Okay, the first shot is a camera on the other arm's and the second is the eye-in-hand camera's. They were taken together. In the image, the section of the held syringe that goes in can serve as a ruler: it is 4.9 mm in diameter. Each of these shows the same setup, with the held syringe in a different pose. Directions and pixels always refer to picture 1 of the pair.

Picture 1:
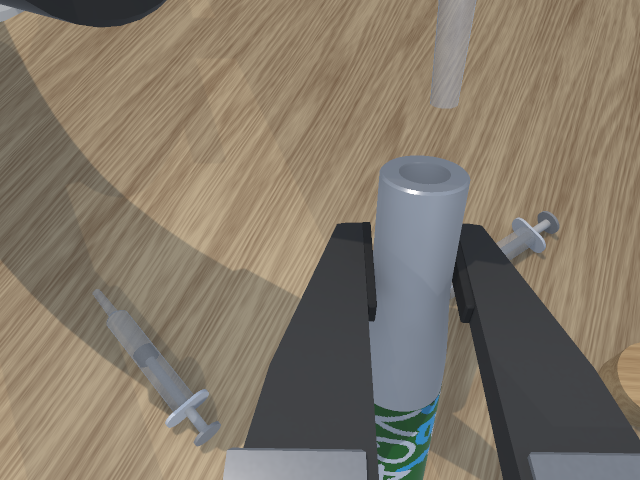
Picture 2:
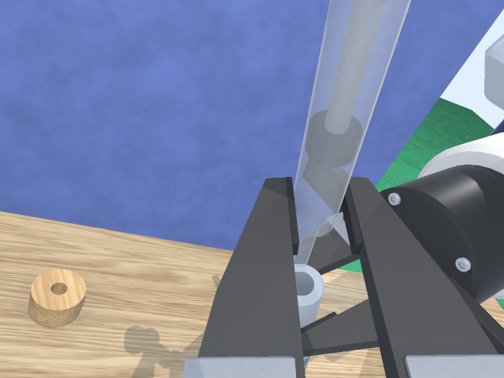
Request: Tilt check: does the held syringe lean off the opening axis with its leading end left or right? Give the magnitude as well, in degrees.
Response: right, 0.7°

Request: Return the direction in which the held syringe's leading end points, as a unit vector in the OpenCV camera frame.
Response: [0.01, 0.82, 0.58]

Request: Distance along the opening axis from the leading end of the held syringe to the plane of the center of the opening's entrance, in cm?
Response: 1.1 cm

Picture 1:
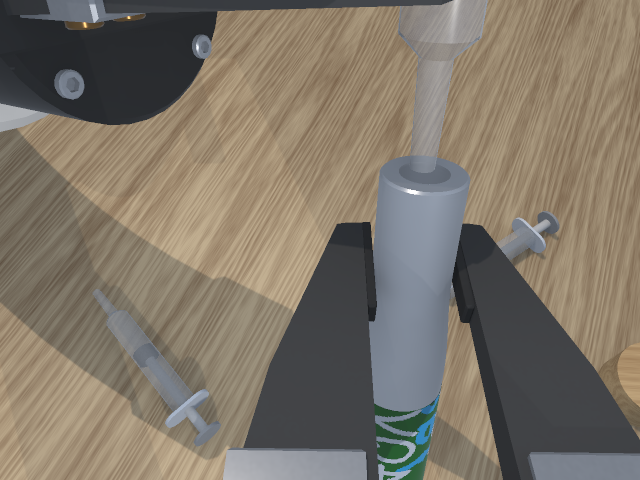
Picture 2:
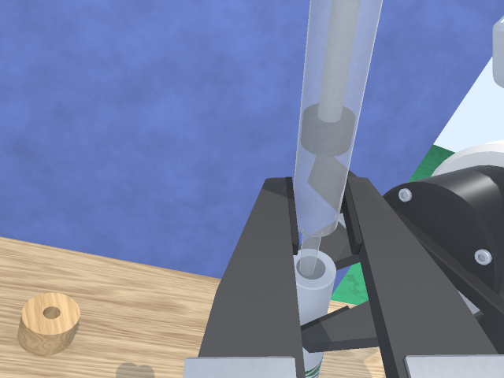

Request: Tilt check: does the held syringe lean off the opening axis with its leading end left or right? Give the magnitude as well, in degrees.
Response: 0.0°

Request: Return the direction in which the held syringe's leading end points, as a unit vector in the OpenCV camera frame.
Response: [-0.01, 0.84, 0.54]

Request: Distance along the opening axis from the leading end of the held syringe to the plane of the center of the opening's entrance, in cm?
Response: 0.0 cm

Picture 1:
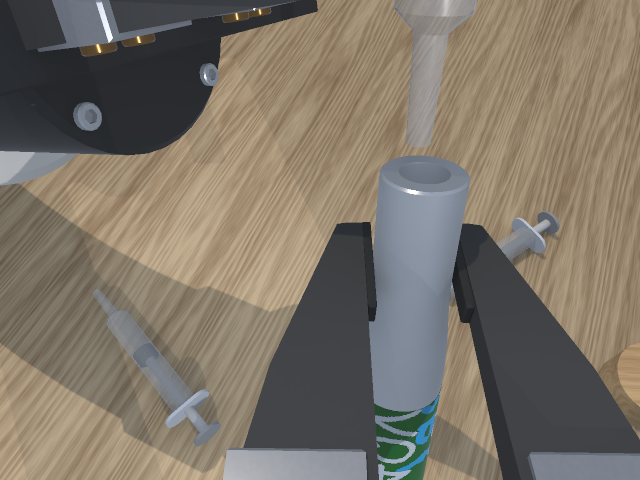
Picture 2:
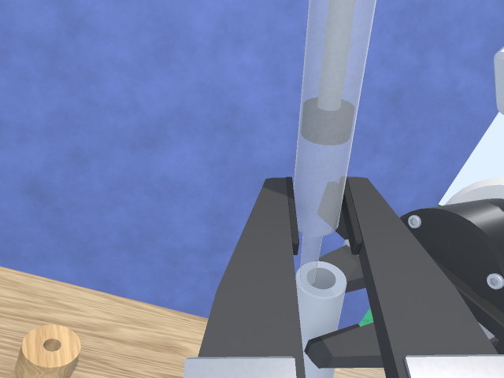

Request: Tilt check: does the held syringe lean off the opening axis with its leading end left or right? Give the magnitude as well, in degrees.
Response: 0.0°

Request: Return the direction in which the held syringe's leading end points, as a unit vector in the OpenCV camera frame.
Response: [-0.01, 0.84, 0.54]

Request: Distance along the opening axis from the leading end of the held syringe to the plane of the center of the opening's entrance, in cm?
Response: 0.3 cm

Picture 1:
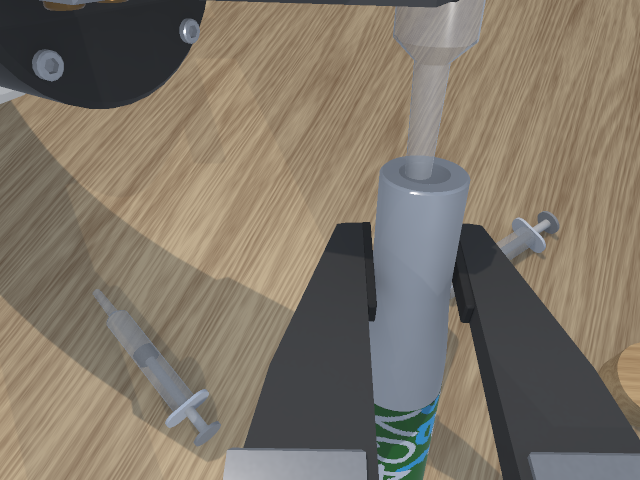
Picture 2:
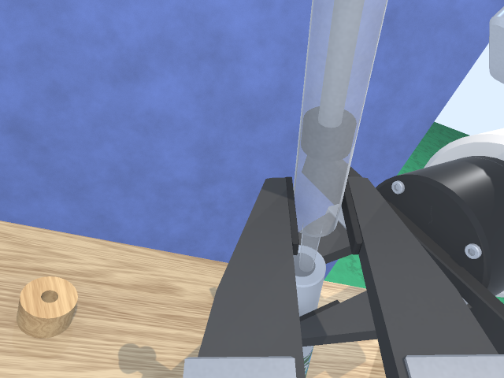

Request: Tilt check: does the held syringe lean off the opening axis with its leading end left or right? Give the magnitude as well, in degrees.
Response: left, 0.1°

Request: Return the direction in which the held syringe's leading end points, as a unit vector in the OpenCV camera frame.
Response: [-0.01, 0.84, 0.54]

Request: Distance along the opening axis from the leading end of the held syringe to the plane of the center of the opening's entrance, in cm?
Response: 0.0 cm
